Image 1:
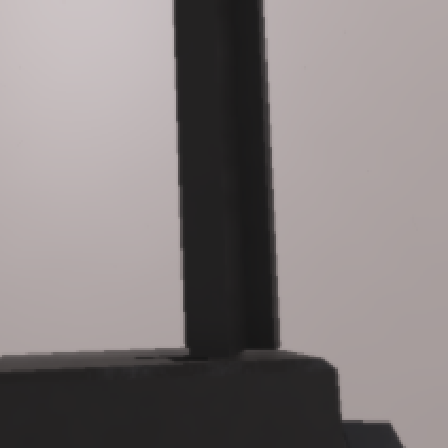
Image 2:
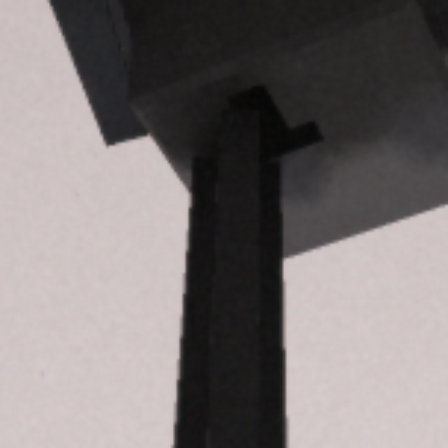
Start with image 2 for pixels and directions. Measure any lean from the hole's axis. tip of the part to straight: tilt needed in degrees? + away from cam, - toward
-3°
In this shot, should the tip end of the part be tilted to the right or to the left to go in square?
It should be tilted to the left.
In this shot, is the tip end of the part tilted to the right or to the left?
It's tilted to the right.
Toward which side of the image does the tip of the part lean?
Right
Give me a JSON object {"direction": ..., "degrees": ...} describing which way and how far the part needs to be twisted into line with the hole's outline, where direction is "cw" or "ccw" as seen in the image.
{"direction": "ccw", "degrees": 28}
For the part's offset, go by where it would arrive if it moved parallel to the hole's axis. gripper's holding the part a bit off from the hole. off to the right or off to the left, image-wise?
to the left
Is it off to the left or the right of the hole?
left
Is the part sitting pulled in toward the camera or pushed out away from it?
Pushed out away from the camera, 2.9 mm.
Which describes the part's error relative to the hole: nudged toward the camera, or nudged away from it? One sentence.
It's nudged away from the camera.
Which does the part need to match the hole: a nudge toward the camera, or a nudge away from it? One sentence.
It needs a nudge toward the camera.
